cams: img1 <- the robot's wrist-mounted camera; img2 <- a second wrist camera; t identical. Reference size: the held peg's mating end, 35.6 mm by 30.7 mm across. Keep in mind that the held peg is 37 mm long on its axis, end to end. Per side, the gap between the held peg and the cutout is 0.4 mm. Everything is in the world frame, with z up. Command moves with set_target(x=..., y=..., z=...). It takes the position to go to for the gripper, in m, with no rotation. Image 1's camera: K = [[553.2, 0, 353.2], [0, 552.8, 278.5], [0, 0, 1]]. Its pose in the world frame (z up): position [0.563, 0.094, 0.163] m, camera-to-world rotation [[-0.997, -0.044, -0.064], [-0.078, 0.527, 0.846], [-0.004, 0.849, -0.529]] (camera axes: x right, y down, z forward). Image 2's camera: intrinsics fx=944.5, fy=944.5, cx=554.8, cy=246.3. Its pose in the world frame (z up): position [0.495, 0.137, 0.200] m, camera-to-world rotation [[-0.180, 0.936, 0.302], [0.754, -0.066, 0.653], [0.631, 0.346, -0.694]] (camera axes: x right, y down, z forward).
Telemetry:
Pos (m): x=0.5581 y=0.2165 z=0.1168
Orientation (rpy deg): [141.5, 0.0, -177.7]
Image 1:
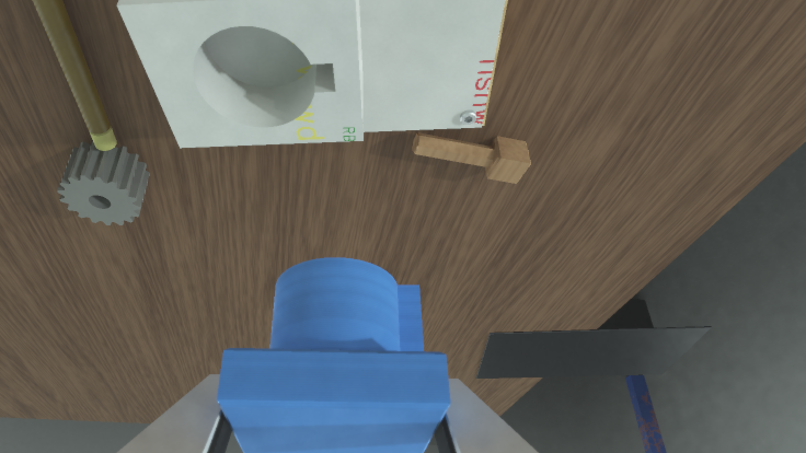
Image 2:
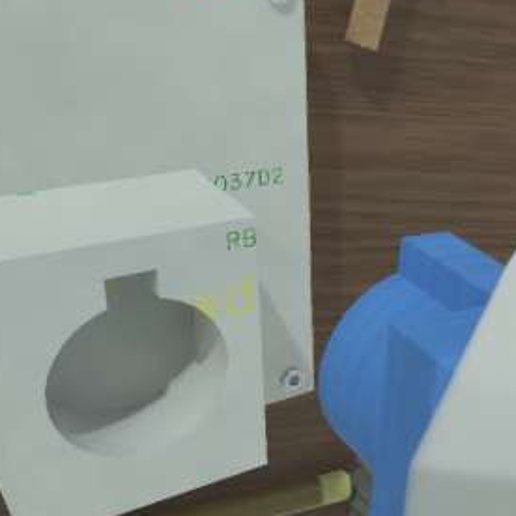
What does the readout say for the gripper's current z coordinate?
0.1168 m
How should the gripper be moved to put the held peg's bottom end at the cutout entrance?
set_target(x=0.5816, y=0.1936, z=0.0679)
